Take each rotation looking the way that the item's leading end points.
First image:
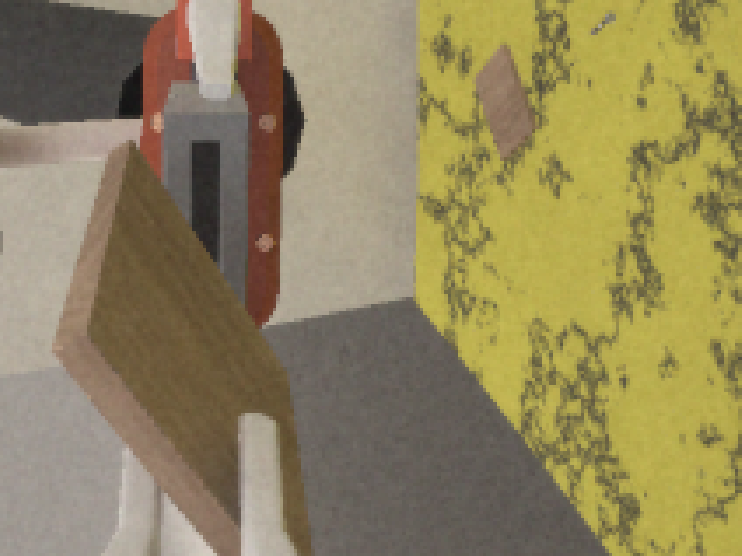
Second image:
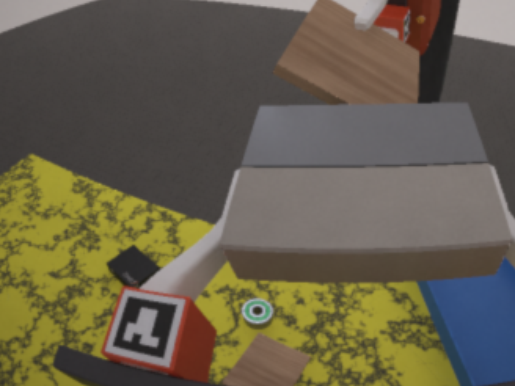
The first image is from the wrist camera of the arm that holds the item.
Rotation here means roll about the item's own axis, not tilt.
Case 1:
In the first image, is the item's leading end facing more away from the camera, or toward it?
Away
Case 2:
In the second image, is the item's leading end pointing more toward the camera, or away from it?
Toward
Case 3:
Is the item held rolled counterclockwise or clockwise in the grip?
Counterclockwise
